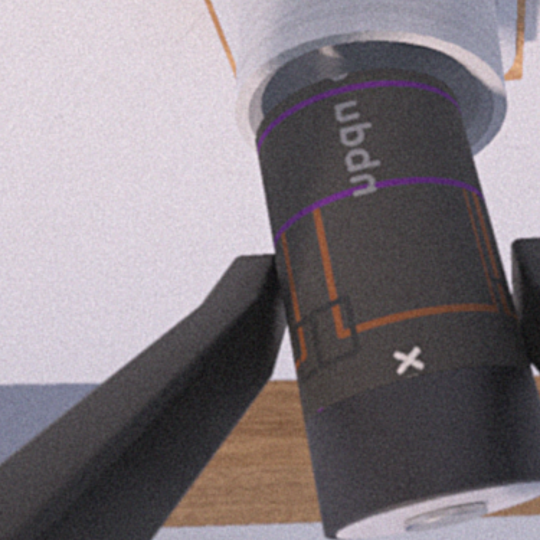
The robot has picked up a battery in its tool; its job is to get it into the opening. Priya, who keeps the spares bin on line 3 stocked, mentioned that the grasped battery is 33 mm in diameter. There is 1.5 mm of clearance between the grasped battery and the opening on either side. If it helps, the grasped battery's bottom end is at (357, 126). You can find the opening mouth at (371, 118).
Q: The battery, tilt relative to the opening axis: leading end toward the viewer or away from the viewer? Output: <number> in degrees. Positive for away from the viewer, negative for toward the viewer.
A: -3.6
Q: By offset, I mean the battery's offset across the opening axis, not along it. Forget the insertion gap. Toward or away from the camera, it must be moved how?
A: Away from the camera
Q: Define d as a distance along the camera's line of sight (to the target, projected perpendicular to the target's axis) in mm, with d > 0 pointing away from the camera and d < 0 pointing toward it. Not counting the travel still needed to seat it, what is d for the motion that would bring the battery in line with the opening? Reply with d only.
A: 1.8
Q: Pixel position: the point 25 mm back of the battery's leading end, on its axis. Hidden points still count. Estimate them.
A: (389, 268)
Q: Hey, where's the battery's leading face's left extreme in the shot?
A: (255, 144)
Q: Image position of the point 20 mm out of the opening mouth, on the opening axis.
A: (376, 226)
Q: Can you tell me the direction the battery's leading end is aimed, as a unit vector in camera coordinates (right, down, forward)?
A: [-0.21, -0.89, 0.40]
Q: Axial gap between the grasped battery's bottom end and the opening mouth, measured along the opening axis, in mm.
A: 2.7 mm
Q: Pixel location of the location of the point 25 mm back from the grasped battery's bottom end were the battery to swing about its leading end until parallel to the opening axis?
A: (362, 267)
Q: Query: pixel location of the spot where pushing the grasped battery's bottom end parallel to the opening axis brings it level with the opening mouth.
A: (356, 112)
